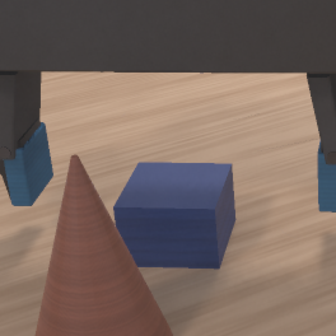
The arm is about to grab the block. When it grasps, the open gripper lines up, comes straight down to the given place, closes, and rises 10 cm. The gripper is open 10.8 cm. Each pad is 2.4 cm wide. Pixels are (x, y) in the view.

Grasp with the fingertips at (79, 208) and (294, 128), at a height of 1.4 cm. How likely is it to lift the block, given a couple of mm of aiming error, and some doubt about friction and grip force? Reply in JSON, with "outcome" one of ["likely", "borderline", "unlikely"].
{"outcome": "unlikely"}
